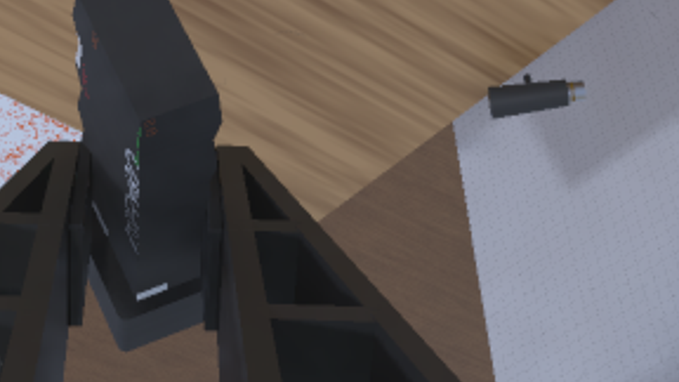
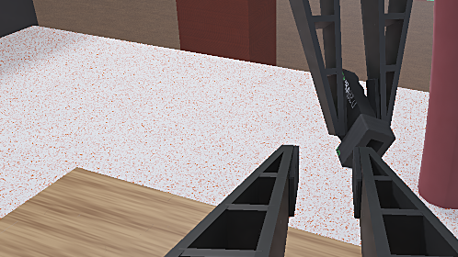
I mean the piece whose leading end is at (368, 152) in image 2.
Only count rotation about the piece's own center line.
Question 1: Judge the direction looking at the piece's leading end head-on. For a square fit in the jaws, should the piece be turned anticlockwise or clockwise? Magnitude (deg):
Anticlockwise, 25°
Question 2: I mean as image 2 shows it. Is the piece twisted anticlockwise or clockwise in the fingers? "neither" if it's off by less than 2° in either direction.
Clockwise
